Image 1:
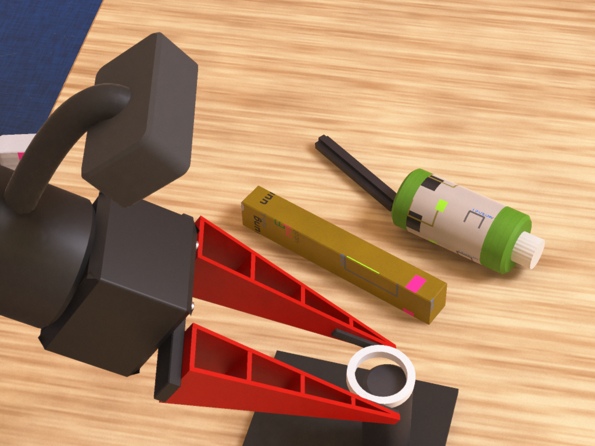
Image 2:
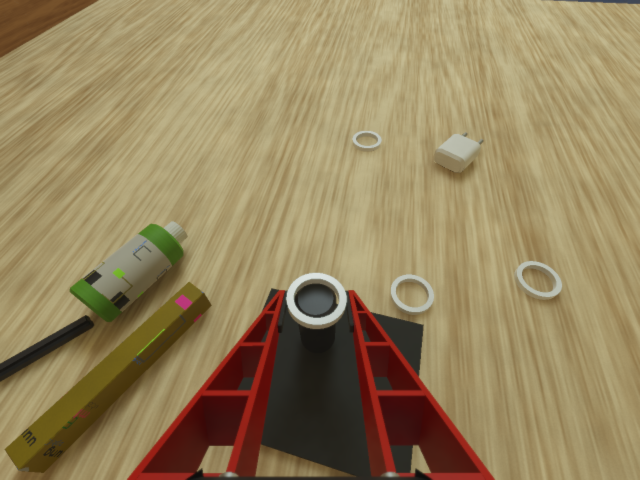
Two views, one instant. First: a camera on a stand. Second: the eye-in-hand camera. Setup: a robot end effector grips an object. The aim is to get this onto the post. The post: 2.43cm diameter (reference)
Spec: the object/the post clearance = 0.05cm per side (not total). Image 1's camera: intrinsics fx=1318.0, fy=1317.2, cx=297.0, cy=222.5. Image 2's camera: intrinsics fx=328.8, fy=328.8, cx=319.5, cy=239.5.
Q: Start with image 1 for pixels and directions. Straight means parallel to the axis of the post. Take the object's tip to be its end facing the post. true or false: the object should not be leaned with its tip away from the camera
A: true

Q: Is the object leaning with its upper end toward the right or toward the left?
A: Its upper end is leaning toward the right.

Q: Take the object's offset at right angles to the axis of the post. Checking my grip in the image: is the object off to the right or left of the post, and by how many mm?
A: Left, 3.8 mm

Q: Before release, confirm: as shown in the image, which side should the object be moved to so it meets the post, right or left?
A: Right
